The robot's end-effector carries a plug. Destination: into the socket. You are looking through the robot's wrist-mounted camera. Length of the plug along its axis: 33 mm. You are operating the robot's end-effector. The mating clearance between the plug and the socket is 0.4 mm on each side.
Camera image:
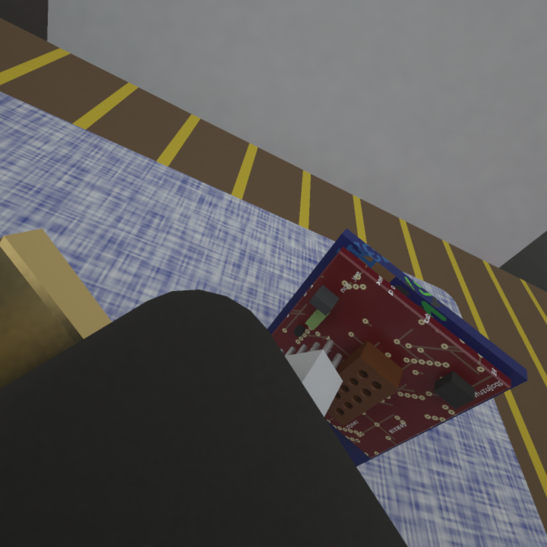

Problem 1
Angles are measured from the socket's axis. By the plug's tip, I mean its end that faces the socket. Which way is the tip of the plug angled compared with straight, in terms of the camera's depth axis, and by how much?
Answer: Toward the camera, 3°
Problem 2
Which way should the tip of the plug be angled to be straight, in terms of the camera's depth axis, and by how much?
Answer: Away from the camera, 3°
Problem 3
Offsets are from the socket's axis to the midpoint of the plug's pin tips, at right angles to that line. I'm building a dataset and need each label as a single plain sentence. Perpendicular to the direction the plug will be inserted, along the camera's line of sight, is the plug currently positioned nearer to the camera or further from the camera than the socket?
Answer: It is positioned nearer to the camera.
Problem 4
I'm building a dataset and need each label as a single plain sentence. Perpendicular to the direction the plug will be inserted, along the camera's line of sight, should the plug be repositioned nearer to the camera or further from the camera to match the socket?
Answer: It should be repositioned further from the camera.
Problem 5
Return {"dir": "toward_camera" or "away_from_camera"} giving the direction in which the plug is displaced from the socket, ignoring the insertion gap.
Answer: {"dir": "toward_camera"}
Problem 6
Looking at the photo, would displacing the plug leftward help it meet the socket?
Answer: No
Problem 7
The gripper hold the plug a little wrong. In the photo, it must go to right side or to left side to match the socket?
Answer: Right side
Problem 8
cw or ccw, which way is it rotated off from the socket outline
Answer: cw
